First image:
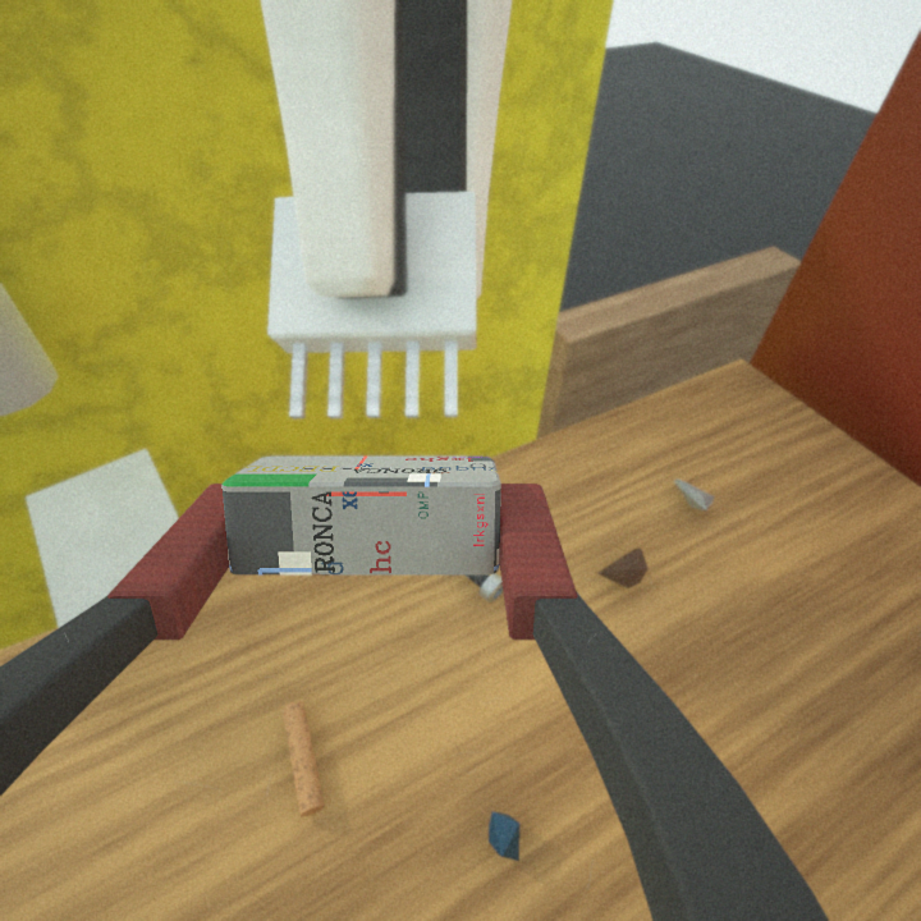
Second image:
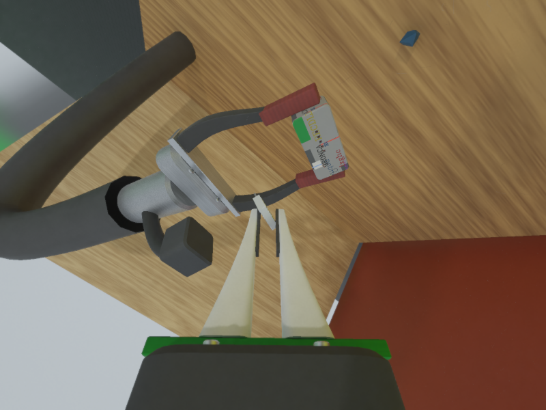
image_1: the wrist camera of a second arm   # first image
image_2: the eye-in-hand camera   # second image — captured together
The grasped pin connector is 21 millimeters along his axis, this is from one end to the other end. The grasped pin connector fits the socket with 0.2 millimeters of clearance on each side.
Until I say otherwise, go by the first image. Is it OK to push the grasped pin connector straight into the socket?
No. Swing the grasped pin connector's rear end 4° left and 20° to the near side, pivoting on its leading end. Twist it 3° counterclockwise, as seen from its rear end. Move the grasped pin connector 3.4 mm left and 50.1 mm to the far side. Then slide it straight in.
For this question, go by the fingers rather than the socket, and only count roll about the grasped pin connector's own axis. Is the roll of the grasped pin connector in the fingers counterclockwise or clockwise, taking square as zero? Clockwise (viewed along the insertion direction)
counterclockwise
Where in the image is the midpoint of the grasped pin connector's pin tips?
[373, 416]
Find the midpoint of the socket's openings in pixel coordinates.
[346, 468]
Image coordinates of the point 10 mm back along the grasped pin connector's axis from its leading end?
[376, 311]
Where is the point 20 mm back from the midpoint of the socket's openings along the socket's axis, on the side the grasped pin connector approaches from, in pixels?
[342, 356]
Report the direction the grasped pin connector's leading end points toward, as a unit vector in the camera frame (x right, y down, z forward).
[0.00, 0.99, -0.15]
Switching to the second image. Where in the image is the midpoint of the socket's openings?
[320, 141]
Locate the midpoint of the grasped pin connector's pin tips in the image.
[259, 201]
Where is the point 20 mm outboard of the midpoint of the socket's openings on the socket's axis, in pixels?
[326, 159]
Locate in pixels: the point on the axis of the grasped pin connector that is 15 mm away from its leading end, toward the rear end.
[266, 213]
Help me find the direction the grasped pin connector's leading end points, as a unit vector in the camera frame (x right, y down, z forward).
[-0.30, -0.52, 0.80]
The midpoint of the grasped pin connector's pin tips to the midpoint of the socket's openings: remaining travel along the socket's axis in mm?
16.1 mm
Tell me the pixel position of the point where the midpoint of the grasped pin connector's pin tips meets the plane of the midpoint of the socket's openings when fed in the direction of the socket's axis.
[260, 186]
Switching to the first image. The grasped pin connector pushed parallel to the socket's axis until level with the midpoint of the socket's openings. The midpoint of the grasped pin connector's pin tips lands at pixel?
[378, 582]
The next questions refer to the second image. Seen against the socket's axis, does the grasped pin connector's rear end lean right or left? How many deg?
right, 20°
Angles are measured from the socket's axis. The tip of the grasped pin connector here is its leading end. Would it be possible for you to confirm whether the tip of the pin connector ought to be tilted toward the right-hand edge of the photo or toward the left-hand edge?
It ought to be tilted toward the right-hand edge.
